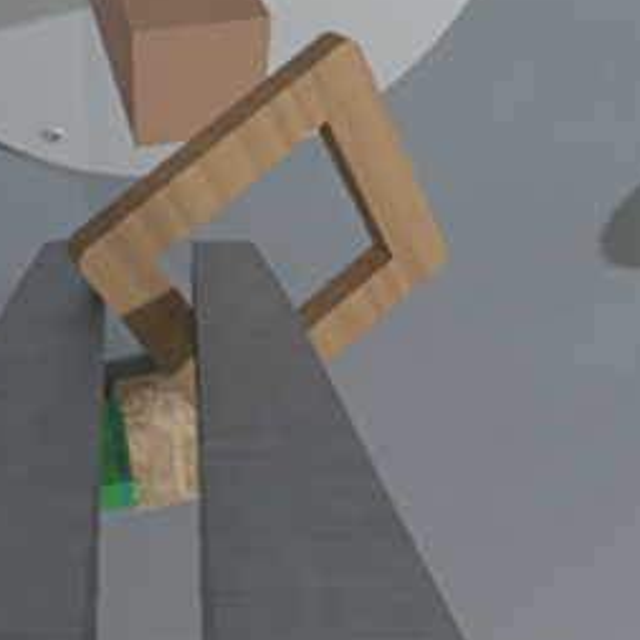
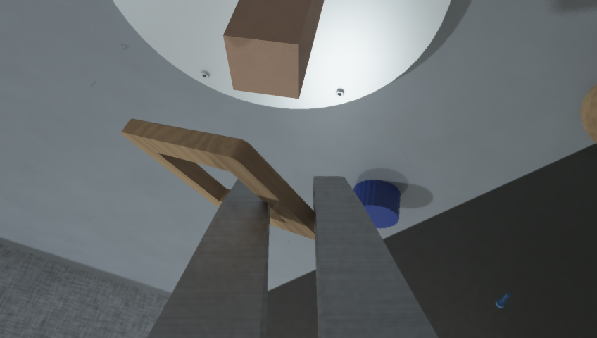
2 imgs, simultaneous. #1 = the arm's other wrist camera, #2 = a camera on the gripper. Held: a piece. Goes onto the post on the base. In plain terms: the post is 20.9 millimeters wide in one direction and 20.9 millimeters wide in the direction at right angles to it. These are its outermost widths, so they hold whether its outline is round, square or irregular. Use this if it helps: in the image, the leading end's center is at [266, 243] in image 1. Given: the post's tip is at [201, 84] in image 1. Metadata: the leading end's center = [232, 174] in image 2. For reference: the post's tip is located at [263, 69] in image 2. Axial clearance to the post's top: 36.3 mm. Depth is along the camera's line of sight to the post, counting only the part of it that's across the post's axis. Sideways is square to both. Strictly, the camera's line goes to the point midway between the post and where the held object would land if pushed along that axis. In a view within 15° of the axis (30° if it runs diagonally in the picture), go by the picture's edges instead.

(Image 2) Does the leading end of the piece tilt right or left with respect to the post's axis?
right
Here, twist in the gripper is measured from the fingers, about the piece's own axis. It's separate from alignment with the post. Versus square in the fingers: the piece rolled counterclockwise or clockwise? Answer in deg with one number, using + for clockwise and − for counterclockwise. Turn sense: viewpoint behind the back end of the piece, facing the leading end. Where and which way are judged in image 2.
-30
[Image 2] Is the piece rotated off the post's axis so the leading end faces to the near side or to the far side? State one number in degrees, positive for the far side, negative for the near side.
-15
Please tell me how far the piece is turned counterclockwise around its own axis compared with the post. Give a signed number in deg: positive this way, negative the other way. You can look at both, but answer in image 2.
+25
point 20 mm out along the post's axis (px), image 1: [237, 163]
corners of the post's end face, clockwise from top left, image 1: [132, 32], [271, 16], [262, 130], [136, 148]
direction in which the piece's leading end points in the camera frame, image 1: [-0.44, -0.40, 0.80]
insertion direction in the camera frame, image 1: [-0.20, -0.62, 0.76]
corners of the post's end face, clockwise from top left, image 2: [223, 35], [298, 44], [298, 98], [233, 89]
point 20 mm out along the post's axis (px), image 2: [245, 121]
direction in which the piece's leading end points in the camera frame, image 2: [0.43, -0.84, 0.34]
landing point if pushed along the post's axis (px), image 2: [266, 70]
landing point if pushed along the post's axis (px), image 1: [195, 83]
